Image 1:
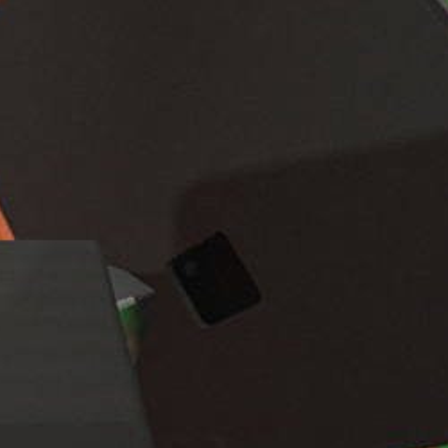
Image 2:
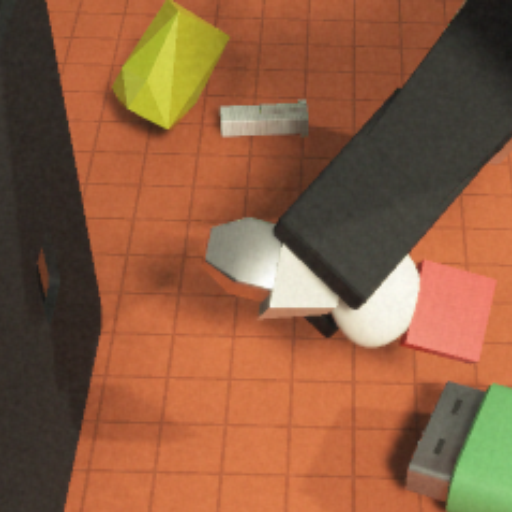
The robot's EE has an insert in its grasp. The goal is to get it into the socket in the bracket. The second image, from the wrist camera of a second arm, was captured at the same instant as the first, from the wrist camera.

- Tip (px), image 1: (136, 299)
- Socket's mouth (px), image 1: (210, 281)
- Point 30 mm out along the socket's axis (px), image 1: (89, 327)
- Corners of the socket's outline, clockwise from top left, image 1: (161, 265), (221, 227), (265, 300), (199, 331)
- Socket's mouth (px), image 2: (48, 276)
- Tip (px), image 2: (206, 247)
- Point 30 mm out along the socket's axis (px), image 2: (218, 282)
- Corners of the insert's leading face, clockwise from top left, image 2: (211, 226), (204, 260), (201, 266), (208, 234)
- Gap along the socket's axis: 2.84 cm
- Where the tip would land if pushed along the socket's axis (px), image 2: (40, 241)
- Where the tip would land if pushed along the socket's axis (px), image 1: (248, 259)

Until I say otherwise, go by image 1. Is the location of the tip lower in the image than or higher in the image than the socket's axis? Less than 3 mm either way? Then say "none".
none

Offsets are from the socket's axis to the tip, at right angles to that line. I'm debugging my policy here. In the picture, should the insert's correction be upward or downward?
Downward

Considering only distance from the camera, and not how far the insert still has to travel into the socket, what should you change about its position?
Move it farther from the camera

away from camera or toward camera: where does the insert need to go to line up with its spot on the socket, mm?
away from camera, 7.4 mm

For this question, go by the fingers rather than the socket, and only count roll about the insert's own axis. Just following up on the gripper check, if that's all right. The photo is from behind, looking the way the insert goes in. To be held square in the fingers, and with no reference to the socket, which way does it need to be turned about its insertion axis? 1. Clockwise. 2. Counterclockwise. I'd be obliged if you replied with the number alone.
1

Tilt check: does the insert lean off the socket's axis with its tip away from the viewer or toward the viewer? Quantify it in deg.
16.1° toward

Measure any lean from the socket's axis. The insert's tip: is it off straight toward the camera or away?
Toward, by 16.1°.
